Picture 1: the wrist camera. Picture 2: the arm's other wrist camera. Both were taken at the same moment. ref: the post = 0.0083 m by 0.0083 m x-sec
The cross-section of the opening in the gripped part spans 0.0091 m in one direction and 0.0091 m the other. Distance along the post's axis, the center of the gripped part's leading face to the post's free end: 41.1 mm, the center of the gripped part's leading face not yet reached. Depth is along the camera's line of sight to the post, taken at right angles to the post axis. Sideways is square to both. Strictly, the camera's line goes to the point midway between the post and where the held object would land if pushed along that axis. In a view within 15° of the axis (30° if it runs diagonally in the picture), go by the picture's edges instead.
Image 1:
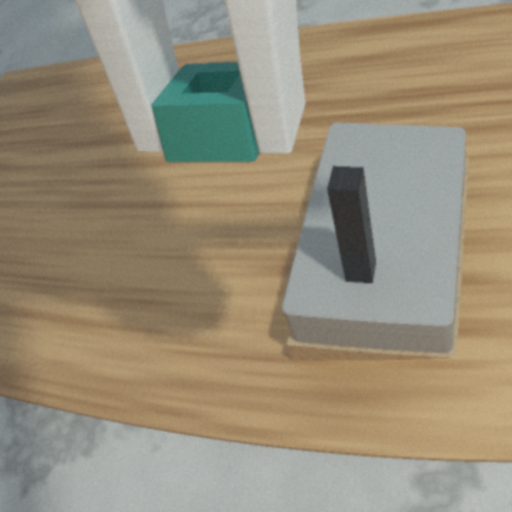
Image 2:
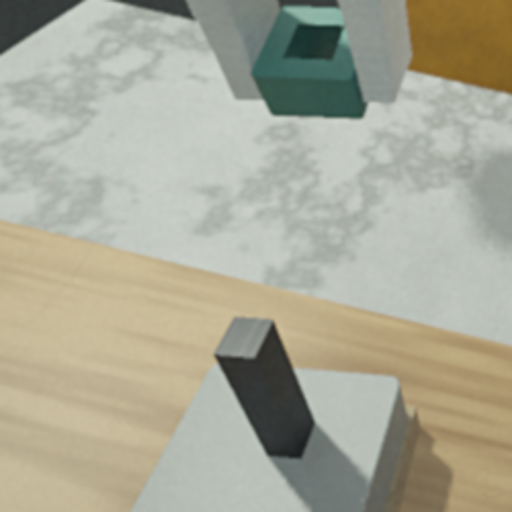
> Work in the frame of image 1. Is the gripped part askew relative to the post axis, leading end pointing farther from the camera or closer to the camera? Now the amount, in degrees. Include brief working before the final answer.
Leading end at [223, 138]
10 mm back along its center line: [213, 90]
If it were straight, that would be at [211, 97]
The difference has a component of 7.4 px farther from the camera
At about 3.32 px/mm, that's 7.4 / 3.32 = 2.2 mm
Its back end leans asin(2.2 / 10) = 13° that way, so its leading end points closer to the camera
So: Closer, 13°
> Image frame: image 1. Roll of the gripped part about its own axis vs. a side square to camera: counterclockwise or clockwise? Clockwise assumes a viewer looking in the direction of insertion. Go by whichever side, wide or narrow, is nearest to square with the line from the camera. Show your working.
Across its leading end, its midline runs from [180, 138] to [268, 137]
Square to the camera, that would run from [177, 148] to [269, 128]
So it's rolled about 23° clockwise
So: Clockwise
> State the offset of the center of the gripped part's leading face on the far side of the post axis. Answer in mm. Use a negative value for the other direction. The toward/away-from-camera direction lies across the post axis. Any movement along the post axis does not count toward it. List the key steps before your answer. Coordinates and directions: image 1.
Image 1: leading end at [223, 138], post at [345, 177]
Image 2: leading end at [329, 82], post at [243, 336]
Let g be the gap along the axis, d the offset away from image 1's camera, and s the offset to the right in image 1
s ≈ -24.4 mm
In image 1 it looks 10.8 mm out along the axis: 0.7 g + 0.71 d + 0.07 s = 10.8
In image 2 it looks 35.0 mm out along the axis: 0.64 g - 0.71 d + 0.3 s = 35.0
Solving: g = 40.9 mm, d = -22.7 mm
So: -22.7
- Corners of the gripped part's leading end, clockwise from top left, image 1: [195, 116], [279, 114], [256, 163], [164, 163]
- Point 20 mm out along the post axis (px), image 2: [213, 271]
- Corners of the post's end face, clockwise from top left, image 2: [234, 316], [273, 319], [254, 357], [212, 354]
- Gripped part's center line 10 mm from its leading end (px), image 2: [317, 48]
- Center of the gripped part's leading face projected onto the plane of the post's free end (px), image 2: [364, 223]
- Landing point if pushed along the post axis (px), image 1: [264, 267]
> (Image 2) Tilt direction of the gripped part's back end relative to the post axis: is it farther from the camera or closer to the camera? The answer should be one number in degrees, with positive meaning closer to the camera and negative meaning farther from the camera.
12
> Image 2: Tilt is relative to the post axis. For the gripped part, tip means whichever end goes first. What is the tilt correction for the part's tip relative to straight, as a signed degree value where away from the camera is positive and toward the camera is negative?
-12°
